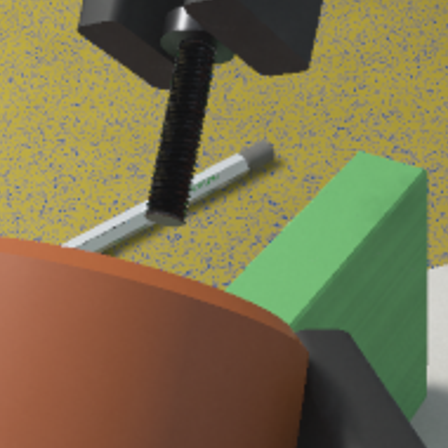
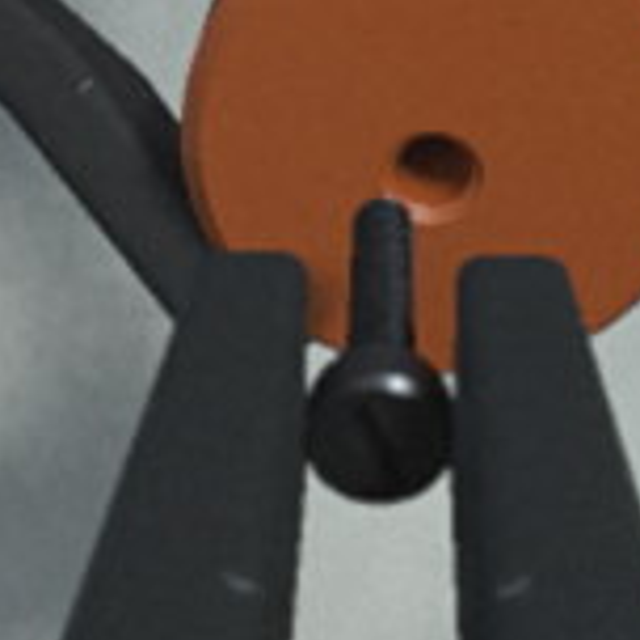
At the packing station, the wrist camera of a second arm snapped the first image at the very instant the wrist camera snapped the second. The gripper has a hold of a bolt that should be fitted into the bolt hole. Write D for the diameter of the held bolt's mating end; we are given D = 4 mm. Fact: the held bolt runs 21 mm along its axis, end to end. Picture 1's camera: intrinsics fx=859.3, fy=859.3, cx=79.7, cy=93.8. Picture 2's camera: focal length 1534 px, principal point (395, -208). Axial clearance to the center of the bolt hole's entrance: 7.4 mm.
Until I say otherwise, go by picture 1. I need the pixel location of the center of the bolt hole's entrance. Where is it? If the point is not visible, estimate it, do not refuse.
(127, 300)
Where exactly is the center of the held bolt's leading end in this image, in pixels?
(164, 220)
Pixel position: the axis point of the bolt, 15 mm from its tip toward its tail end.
(192, 75)
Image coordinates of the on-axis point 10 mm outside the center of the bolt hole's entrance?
(149, 198)
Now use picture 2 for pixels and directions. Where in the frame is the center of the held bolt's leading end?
(383, 222)
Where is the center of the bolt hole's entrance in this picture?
(432, 177)
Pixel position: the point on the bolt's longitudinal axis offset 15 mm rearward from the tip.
(380, 370)
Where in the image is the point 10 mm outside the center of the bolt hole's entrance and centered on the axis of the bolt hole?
(433, 260)
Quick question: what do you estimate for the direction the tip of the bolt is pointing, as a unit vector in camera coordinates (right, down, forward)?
[0.00, -0.26, 0.97]
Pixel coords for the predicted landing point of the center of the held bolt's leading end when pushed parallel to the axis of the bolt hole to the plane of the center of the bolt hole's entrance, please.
(386, 164)
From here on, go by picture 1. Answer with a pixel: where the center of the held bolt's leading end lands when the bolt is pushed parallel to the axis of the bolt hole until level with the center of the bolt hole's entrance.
(147, 300)
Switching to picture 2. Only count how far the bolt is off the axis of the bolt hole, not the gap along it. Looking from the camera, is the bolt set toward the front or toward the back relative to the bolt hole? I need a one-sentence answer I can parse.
It is set toward the front.
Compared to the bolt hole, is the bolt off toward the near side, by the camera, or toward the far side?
Toward the near side, 1.0 mm.
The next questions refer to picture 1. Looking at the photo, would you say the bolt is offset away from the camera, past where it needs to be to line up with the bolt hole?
No
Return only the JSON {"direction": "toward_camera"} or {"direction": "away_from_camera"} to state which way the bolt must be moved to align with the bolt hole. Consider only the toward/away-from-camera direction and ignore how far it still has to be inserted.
{"direction": "away_from_camera"}
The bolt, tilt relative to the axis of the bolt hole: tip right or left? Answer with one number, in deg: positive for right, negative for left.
+1
